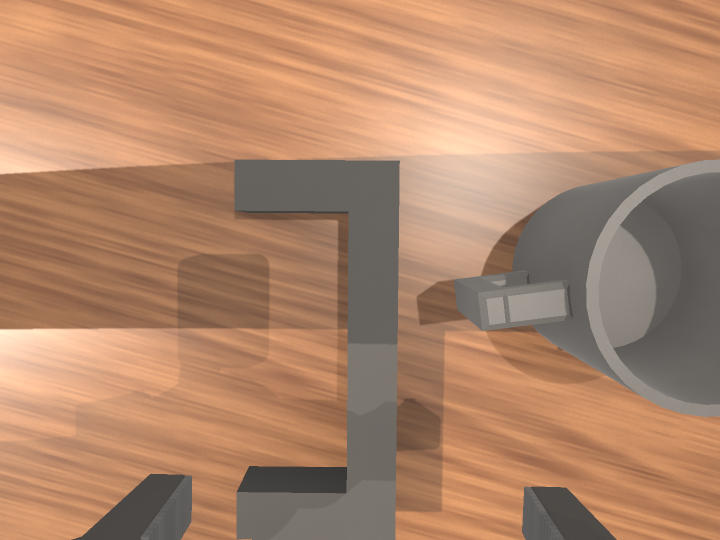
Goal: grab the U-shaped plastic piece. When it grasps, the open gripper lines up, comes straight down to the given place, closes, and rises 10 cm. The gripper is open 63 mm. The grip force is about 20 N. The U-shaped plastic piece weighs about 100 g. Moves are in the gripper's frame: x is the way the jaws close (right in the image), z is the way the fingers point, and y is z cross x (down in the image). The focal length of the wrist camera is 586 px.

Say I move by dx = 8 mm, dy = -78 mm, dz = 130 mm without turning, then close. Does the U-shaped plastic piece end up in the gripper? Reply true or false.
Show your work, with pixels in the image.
Open fingertips: (310, 163) and (466, 168)
Their height above the table: 10 mm
Way in: a finger hits the U-shaped plastic piece at (303, 170).
Answer: false
